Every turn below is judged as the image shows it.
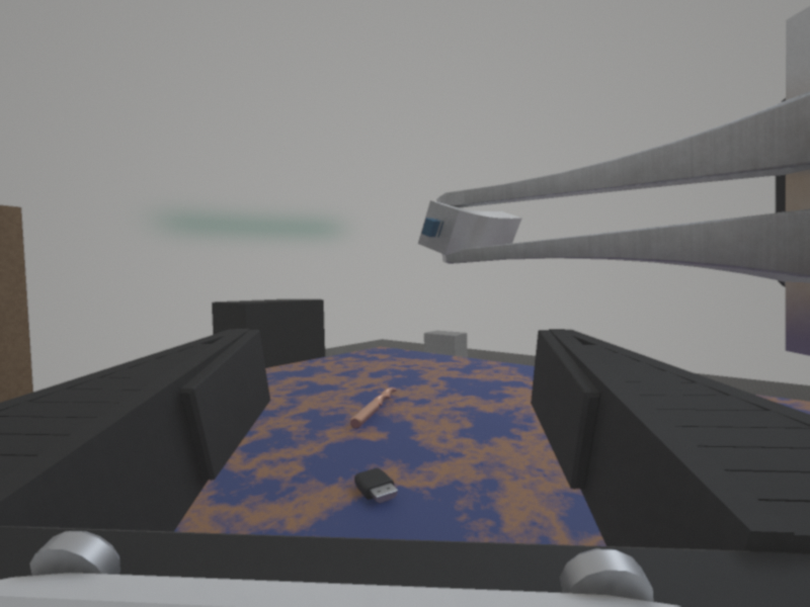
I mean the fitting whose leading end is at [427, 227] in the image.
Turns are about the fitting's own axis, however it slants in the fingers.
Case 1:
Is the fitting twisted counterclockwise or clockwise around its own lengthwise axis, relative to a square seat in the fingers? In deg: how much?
clockwise, 26°
